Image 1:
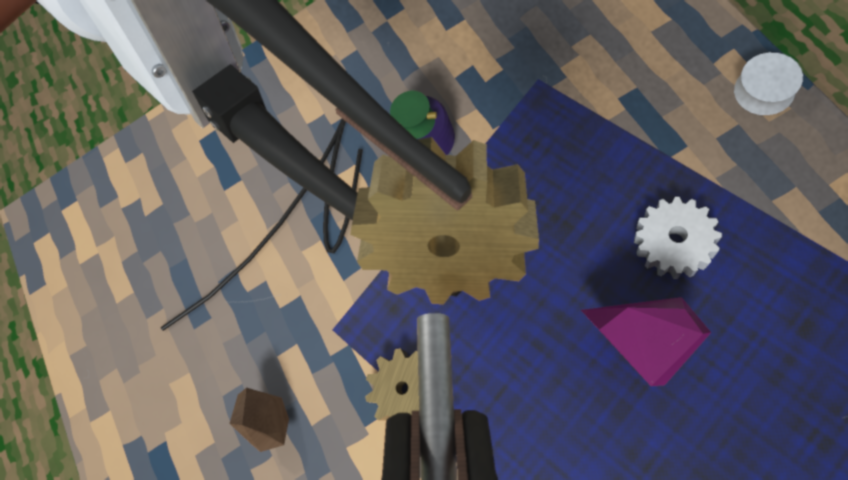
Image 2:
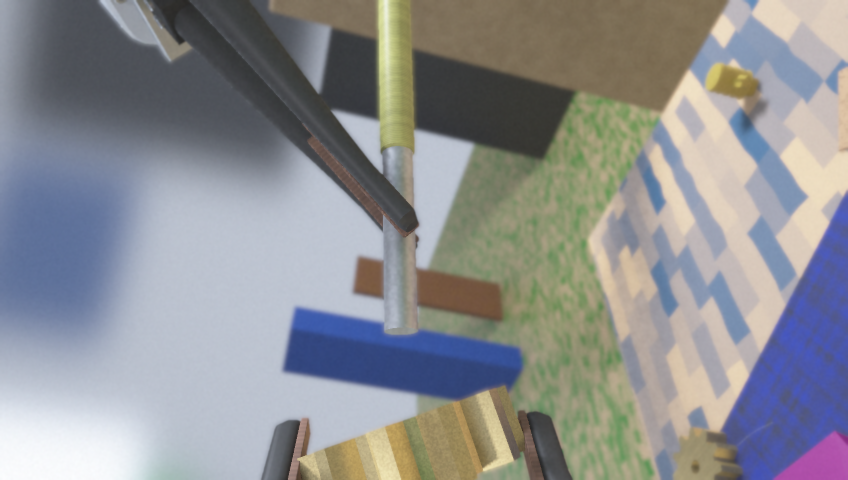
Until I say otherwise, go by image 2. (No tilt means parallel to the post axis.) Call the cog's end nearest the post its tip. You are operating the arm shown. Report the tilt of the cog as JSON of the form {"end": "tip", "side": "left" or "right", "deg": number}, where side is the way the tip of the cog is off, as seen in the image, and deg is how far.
{"end": "tip", "side": "left", "deg": 17}
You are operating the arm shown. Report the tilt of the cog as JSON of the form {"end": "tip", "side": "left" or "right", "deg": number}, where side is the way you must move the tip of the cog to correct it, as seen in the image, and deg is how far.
{"end": "tip", "side": "right", "deg": 17}
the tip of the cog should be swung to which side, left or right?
right
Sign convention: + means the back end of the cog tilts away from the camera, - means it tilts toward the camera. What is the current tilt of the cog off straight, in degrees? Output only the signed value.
+4
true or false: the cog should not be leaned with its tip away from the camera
false
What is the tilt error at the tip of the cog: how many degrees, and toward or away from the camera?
4° toward the camera
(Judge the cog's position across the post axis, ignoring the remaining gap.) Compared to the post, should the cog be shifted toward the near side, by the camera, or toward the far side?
Toward the near side, 3 mm.
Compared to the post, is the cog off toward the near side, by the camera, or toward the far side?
Toward the far side, 3 mm.
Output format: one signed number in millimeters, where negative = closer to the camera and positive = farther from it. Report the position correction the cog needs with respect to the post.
-3
